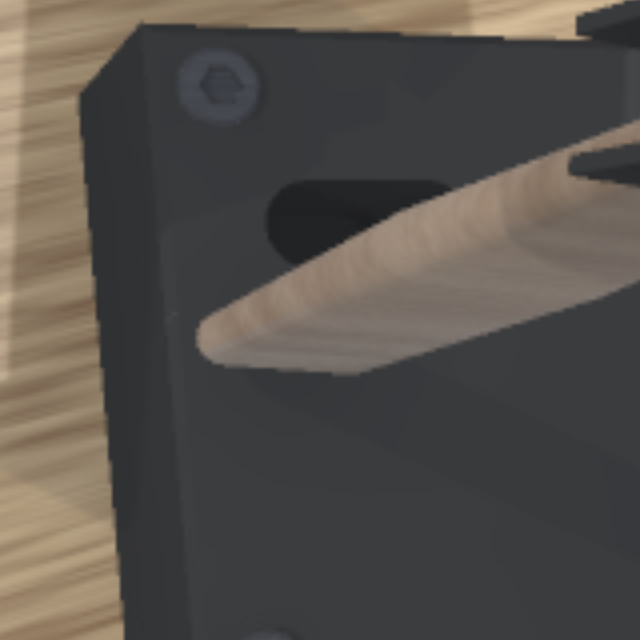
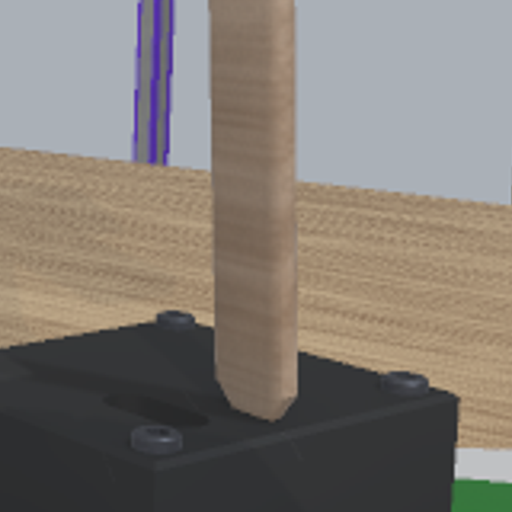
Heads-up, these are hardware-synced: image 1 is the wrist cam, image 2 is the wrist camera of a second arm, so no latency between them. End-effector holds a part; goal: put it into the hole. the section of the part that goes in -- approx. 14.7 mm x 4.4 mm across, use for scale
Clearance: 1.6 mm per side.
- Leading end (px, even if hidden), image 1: (277, 348)
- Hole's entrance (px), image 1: (371, 223)
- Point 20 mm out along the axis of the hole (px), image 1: (435, 202)
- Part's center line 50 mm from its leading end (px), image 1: (459, 273)
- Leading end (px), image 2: (256, 411)
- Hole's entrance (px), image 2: (155, 410)
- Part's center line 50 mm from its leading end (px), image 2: (251, 54)
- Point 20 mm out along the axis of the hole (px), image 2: (160, 271)
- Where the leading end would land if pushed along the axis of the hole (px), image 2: (256, 413)
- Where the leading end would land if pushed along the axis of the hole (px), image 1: (277, 348)
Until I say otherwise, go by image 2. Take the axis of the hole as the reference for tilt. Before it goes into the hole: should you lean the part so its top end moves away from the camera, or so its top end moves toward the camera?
away
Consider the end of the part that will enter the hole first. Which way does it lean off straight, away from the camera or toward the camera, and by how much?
Away from the camera, 2°
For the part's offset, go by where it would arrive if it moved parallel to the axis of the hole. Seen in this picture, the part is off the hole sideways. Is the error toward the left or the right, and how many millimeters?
Toward the right, 14 mm
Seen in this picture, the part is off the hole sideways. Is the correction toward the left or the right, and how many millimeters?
Toward the left, 14 mm
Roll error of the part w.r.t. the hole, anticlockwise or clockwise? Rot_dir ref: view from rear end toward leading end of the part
Clockwise
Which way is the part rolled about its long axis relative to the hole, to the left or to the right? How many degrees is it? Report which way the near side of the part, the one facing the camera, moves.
Left, 7°
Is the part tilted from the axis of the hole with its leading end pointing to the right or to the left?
Right
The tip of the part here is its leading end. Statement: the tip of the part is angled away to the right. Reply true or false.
true
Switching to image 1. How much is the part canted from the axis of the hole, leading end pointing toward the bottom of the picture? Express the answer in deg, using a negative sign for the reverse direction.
4
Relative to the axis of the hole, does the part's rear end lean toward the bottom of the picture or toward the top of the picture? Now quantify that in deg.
Up, 4°
